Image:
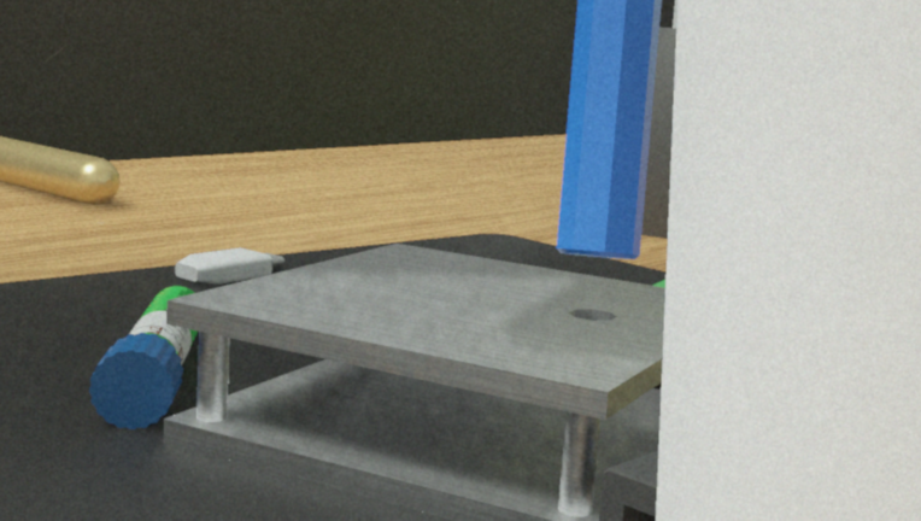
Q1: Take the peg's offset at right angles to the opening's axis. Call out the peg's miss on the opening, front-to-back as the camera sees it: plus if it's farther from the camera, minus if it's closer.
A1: -91 mm
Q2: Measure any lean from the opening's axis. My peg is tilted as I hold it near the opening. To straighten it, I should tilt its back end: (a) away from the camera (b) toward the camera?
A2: b
